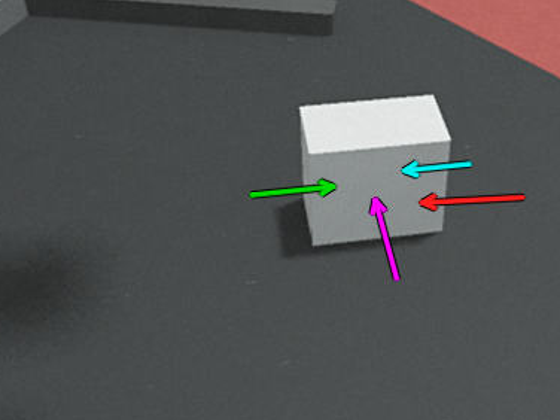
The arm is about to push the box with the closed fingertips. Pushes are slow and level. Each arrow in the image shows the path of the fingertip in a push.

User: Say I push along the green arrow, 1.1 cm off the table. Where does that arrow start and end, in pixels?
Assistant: From [252, 194] to [333, 186]

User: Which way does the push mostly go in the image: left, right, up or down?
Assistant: right

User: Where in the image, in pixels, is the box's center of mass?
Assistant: [372, 170]

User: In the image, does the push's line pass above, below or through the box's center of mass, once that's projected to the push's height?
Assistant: Above it

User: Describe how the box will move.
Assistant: It slides, and turns clockwise by about 10° (seen from above).
